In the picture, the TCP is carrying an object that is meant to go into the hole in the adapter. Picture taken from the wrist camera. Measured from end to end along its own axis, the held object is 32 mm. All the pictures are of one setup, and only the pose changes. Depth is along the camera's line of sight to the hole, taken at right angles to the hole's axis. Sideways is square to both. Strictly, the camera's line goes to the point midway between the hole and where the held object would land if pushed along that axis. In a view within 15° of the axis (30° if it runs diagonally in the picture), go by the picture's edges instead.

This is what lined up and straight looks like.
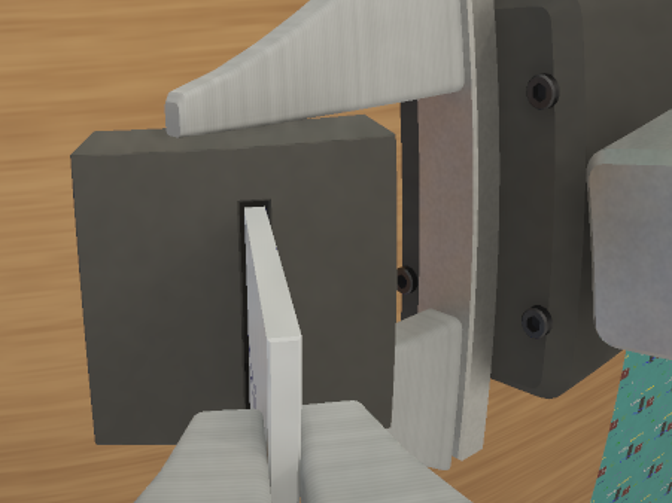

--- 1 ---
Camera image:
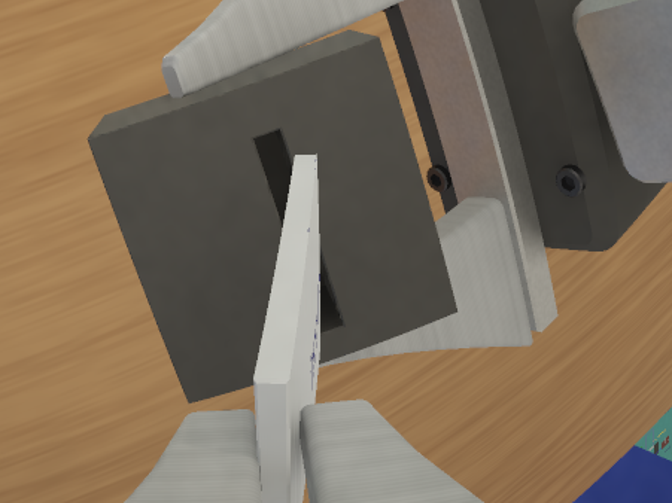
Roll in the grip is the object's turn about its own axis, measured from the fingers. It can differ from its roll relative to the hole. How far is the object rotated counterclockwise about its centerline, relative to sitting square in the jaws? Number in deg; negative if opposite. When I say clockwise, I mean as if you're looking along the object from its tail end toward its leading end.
2
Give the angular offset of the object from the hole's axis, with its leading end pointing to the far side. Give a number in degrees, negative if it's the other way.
-7
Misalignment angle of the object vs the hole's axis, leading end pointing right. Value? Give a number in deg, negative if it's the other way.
15
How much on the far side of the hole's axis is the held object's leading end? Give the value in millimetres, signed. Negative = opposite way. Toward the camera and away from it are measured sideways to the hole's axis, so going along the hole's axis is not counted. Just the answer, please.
0.2
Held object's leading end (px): [309, 258]
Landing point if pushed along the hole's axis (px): [301, 238]

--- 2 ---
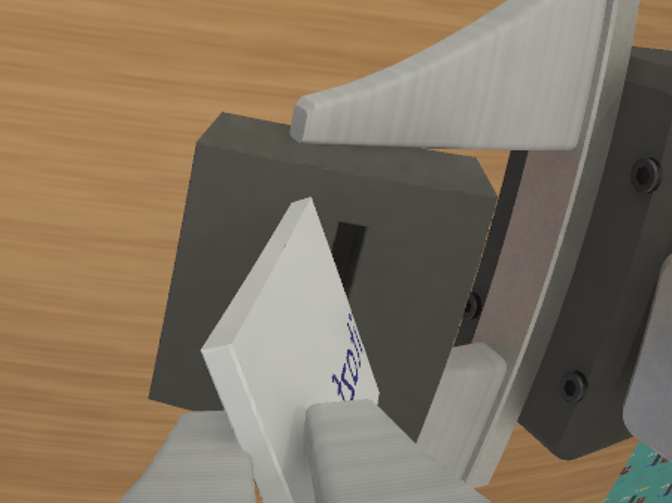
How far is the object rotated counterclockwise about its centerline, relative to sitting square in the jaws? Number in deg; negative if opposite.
18
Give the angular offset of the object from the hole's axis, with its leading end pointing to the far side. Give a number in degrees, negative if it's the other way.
1
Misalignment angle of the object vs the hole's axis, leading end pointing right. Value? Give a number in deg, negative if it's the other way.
5
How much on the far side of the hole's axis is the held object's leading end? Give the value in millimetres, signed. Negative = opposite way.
-5.5
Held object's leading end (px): [338, 301]
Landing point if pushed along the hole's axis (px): [339, 281]

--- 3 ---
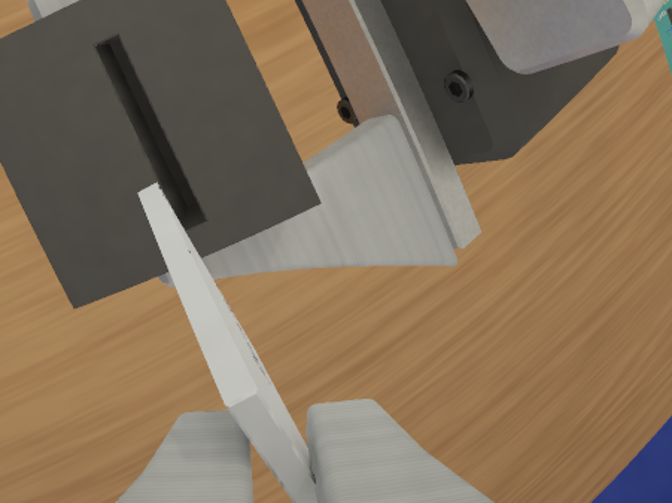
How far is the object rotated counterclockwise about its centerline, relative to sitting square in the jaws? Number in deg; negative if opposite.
23
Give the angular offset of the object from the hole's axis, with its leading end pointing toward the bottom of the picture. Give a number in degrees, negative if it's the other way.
-11
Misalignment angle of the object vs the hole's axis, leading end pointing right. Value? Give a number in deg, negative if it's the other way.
-15
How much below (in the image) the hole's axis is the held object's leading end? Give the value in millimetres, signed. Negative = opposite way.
12.7
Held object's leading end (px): [199, 276]
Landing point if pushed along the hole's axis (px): [202, 238]

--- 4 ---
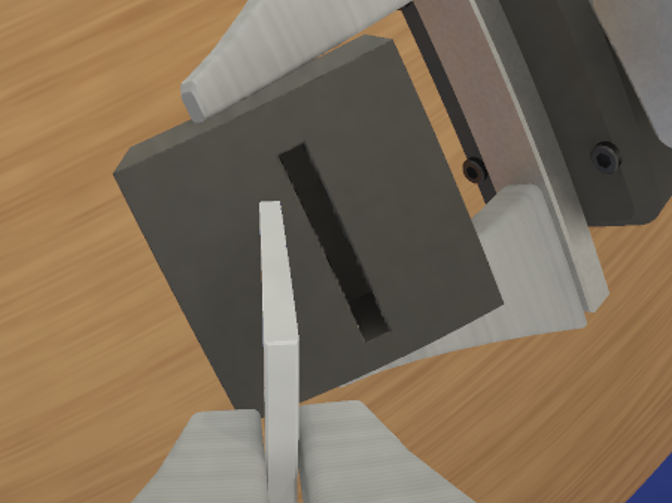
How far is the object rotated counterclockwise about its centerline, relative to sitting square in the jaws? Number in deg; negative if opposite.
0
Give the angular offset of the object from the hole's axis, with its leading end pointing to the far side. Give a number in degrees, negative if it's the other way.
0
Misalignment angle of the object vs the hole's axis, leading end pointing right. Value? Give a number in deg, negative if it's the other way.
2
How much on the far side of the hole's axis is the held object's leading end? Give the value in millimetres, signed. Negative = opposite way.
2.6
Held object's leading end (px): [272, 308]
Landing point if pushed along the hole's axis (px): [270, 292]

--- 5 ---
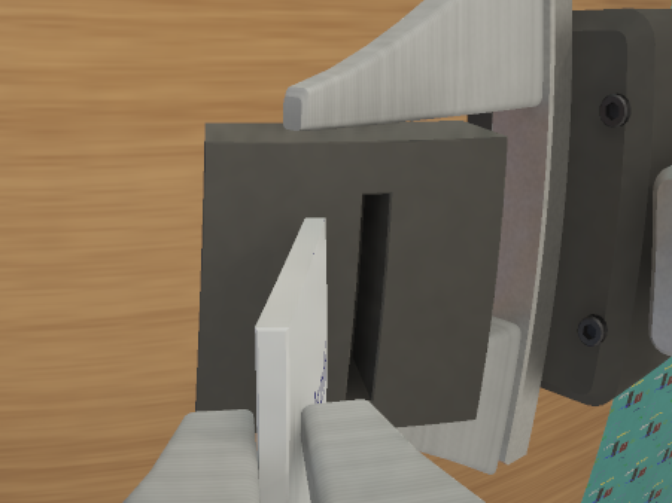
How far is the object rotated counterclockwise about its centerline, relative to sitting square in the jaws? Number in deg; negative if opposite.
0
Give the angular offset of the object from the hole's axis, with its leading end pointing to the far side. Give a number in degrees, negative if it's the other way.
7
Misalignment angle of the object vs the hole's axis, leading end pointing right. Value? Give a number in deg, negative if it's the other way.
11
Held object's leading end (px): [317, 326]
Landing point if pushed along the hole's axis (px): [313, 315]

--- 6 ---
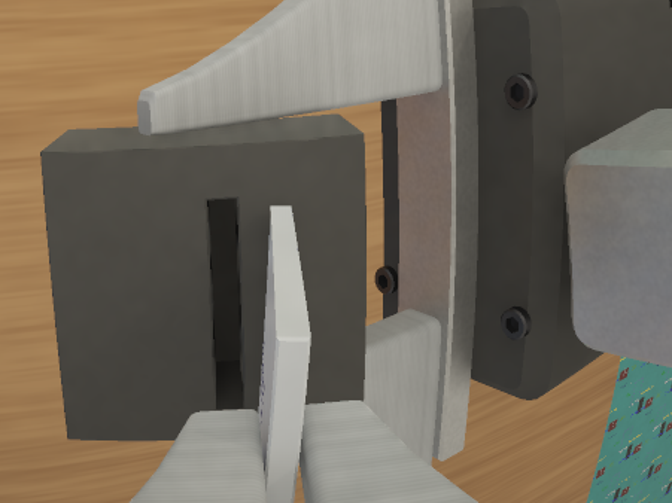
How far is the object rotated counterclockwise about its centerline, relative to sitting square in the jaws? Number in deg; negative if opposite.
-4
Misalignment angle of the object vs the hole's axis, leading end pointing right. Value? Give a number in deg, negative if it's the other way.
4
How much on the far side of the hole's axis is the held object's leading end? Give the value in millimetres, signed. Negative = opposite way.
0.8
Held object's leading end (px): [275, 313]
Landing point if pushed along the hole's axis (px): [274, 311]

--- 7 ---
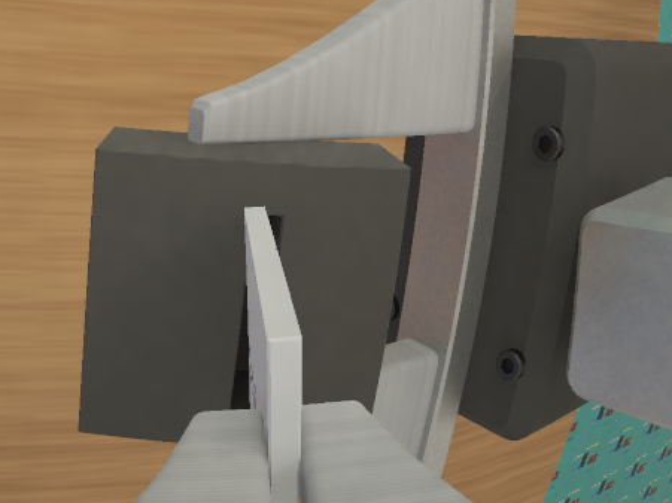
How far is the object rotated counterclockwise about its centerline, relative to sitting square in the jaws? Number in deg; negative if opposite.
0
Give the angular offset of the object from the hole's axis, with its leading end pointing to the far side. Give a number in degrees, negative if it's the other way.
0
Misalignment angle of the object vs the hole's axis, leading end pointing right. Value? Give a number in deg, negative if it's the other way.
0
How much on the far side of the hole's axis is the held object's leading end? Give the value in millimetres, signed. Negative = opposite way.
-2.0
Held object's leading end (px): [257, 314]
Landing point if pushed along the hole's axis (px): [256, 306]
